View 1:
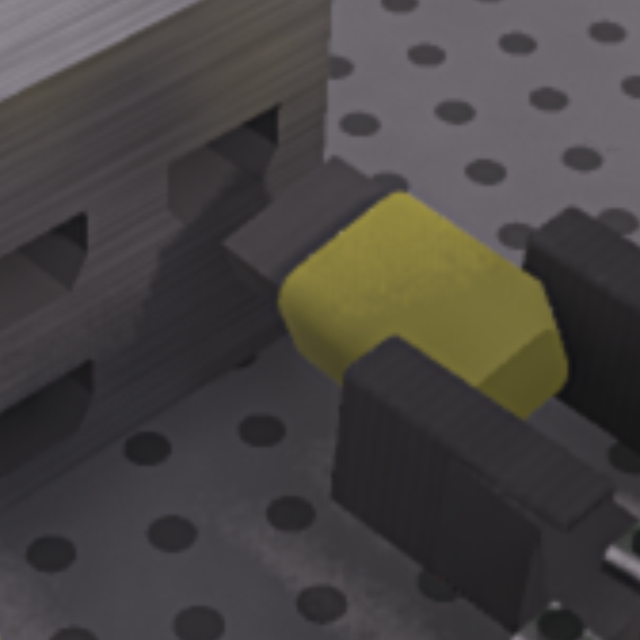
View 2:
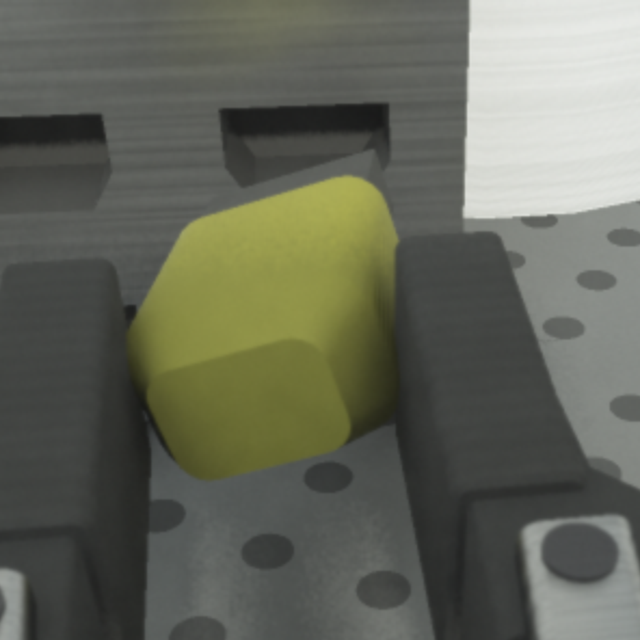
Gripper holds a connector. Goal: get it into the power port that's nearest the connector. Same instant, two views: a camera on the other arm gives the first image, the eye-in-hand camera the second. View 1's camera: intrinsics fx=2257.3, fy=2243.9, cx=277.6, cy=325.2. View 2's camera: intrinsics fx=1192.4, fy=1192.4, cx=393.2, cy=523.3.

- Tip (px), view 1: (289, 227)
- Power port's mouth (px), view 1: (223, 169)
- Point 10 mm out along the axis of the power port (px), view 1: (277, 206)
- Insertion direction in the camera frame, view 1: [-0.69, -0.50, 0.52]
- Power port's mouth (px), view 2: (307, 154)
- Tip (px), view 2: (309, 220)
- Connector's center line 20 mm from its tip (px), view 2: (285, 296)
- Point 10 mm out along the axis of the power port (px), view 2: (308, 193)
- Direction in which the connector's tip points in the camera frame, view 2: [0.06, -0.57, 0.82]
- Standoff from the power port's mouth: 12.2 mm
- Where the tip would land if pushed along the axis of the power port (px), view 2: (308, 171)
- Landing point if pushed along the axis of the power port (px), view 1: (223, 181)
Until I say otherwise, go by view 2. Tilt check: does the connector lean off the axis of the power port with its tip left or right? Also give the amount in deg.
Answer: 7 degrees right
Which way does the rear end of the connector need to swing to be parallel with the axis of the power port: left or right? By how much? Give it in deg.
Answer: 7 degrees right
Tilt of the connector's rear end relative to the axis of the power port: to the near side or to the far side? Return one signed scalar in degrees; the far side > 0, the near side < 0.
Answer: -6
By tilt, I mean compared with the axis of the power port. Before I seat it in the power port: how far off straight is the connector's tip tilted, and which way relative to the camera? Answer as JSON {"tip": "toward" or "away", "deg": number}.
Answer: {"tip": "away", "deg": 6}
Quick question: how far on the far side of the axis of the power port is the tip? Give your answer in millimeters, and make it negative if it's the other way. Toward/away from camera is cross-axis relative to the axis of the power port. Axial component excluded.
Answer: +2.0
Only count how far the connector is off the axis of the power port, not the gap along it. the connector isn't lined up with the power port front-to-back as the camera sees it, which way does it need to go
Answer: forward, toward the camera
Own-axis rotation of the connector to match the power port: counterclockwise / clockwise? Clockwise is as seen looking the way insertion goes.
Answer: Clockwise
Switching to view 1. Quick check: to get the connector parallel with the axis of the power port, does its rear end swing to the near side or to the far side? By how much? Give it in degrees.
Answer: 10 degrees to the far side
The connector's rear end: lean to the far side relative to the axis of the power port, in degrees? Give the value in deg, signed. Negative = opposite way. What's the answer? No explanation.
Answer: -10
